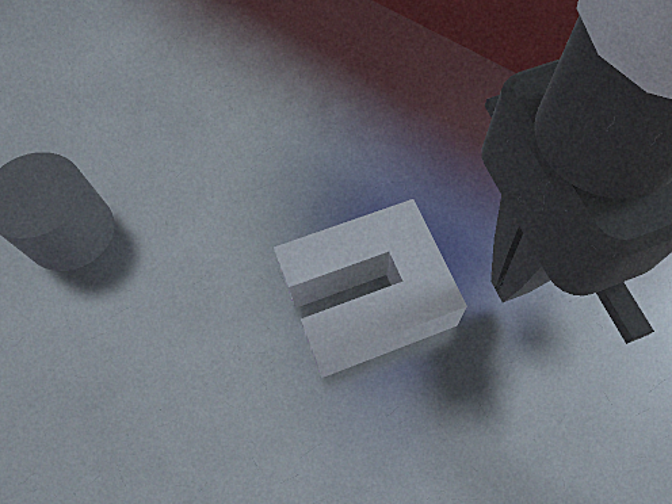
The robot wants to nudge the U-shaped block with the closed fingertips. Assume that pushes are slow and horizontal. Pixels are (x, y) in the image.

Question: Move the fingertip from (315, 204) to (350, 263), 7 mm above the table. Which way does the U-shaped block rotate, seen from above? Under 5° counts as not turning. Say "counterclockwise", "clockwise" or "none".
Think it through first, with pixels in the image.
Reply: In the image, it goes mostly down.
The center of mass is at (372, 285). Projected to the push's height, it's at (372, 292).
The push's line passes through the center of mass.
Pushing down, through the center of mass, slides it with almost no turn.
Answer: none
